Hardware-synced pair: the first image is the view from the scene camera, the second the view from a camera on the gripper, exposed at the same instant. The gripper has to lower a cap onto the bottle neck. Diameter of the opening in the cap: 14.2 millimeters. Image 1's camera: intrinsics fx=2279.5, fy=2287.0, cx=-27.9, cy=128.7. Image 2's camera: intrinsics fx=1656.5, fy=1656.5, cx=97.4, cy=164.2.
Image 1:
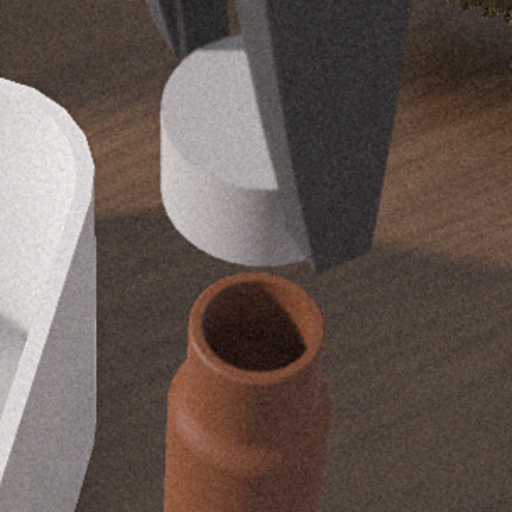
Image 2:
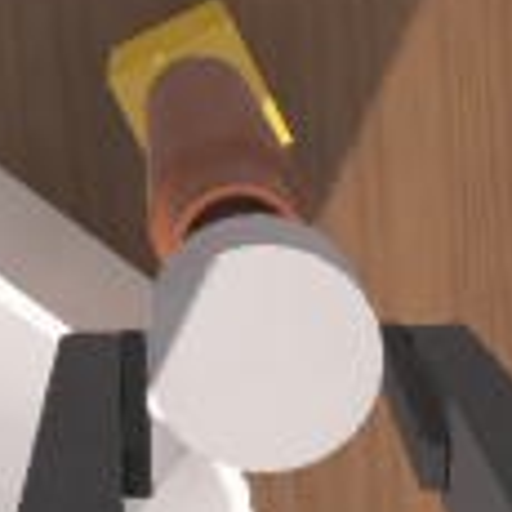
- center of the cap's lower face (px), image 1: (261, 188)
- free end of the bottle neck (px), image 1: (257, 325)
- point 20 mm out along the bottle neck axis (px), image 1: (267, 200)
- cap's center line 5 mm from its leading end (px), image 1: (262, 153)
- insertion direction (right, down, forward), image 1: [0.05, 0.64, 0.77]
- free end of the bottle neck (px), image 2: (239, 250)
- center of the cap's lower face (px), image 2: (256, 319)
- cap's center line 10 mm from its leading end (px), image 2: (263, 356)
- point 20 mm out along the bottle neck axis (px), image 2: (254, 303)
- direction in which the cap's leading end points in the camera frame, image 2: [0.04, -0.19, 0.98]
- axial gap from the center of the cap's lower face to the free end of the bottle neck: 22.2 mm
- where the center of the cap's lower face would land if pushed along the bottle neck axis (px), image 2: (239, 258)
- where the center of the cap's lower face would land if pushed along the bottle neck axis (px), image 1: (250, 328)
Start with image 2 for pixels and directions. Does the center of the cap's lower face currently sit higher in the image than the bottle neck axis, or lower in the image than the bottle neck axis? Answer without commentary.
lower
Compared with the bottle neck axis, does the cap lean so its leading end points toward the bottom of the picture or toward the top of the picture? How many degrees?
up, 1 degree
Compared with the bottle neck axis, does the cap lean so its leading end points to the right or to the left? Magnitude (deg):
right, 1 degree
